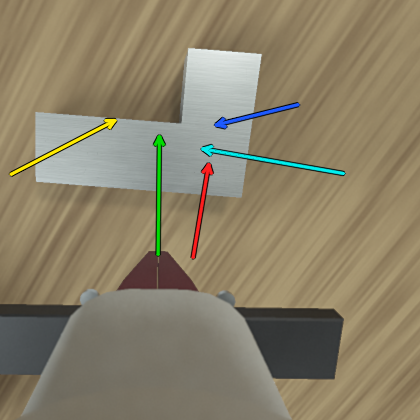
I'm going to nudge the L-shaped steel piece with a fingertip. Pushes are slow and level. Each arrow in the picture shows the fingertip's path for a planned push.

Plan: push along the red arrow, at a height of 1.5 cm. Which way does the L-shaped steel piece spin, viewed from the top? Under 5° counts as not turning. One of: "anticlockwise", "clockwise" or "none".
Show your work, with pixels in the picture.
The push goes from (193, 257) to (208, 164).
In the picture, it goes mostly up.
The center of mass is at (159, 140).
The push's line passes right of the center of mass.
Pushing up, right of the center of mass, turns it counterclockwise.
Answer: anticlockwise
